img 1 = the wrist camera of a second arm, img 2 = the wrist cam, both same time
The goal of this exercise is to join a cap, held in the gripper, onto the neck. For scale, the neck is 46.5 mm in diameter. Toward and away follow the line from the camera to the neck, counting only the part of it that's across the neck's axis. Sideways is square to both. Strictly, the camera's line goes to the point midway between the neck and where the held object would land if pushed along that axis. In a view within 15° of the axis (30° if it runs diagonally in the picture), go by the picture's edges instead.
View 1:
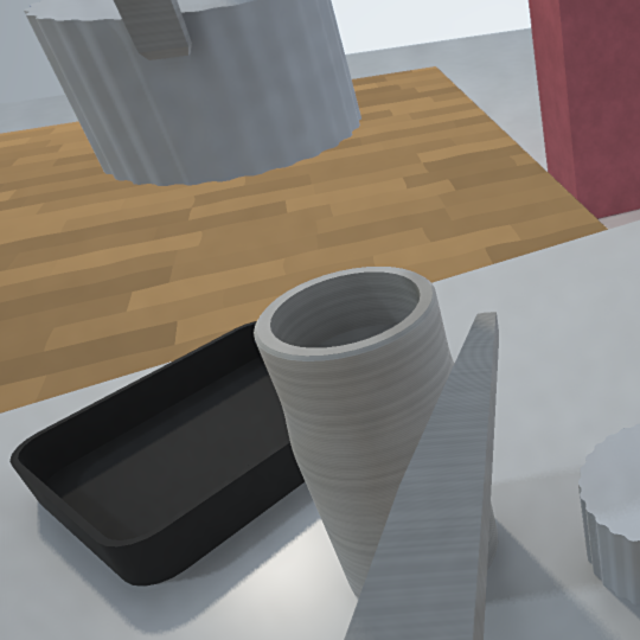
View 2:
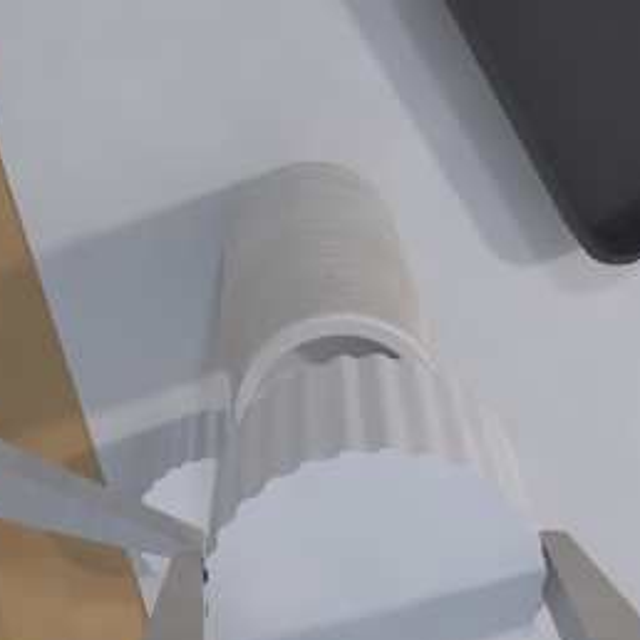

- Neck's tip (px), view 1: (346, 306)
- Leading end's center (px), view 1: (237, 135)
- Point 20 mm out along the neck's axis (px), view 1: (324, 237)
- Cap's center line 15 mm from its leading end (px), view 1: (212, 65)
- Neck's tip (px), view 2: (337, 416)
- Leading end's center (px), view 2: (364, 492)
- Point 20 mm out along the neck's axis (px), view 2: (345, 465)
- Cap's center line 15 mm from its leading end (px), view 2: (368, 542)
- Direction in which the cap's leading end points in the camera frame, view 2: [-0.01, -0.63, 0.78]
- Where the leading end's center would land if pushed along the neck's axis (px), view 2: (341, 370)
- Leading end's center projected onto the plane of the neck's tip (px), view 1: (302, 315)
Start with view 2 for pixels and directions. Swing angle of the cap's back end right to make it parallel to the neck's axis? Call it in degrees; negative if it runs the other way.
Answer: 3
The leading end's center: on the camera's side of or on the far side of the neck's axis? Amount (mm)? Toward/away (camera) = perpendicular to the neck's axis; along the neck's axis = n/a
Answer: 10.7 mm to the camera's side
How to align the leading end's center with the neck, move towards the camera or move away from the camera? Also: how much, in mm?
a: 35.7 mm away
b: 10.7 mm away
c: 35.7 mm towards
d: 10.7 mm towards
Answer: b
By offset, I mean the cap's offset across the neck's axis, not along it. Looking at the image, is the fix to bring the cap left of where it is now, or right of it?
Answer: The fix is to bring it left.
